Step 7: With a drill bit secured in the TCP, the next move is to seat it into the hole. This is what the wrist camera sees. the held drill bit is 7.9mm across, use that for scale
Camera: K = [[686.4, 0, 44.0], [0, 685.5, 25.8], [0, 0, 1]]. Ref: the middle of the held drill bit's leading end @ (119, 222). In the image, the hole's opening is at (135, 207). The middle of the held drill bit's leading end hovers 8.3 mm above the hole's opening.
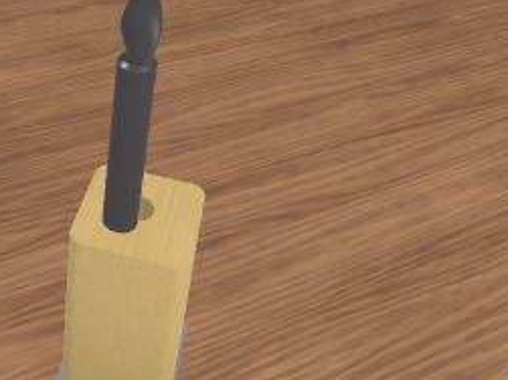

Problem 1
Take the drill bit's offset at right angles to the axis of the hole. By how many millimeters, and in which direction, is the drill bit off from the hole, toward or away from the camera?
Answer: 15 mm toward the camera

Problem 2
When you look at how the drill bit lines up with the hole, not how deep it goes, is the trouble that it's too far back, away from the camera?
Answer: No

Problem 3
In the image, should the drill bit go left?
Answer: No

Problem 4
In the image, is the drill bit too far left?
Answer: Yes

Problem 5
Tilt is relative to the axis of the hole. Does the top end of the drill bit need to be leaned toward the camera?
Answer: No

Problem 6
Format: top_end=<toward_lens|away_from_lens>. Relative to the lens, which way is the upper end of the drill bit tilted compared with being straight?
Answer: top_end=toward_lens

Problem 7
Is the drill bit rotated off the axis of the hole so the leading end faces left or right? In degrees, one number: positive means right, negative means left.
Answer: 0

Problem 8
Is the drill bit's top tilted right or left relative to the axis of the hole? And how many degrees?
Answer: 0°
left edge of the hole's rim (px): (115, 204)
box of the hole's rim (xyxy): [115, 194, 154, 221]
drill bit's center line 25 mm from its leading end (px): (129, 132)
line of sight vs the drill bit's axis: 46°
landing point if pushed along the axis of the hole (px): (116, 250)
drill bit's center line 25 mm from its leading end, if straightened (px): (128, 129)
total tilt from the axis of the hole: 2°
